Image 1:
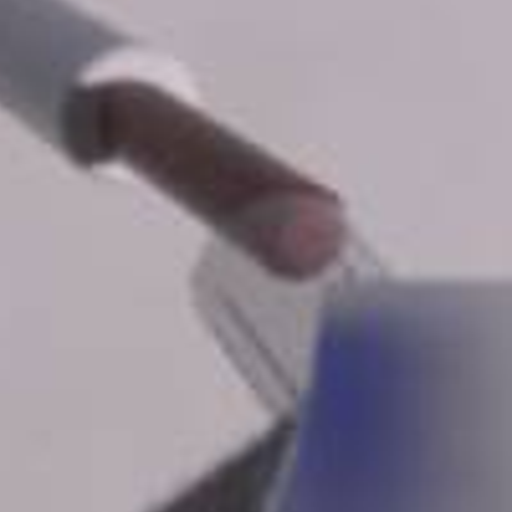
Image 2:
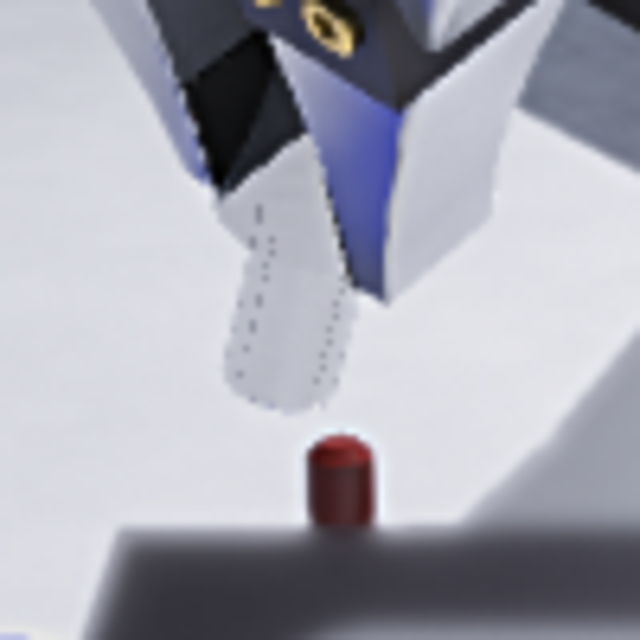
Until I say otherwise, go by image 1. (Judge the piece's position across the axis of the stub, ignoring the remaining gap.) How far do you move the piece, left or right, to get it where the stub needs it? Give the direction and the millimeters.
6.1 mm right
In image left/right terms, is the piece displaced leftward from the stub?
Yes
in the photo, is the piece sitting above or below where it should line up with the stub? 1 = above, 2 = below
1
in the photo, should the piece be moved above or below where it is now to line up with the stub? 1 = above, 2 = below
2
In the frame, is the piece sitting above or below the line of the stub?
Above
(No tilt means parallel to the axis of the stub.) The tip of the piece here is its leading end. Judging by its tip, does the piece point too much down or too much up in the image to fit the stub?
up
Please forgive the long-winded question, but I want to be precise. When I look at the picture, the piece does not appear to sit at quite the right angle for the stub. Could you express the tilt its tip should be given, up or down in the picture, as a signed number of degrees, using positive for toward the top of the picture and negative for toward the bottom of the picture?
-19°
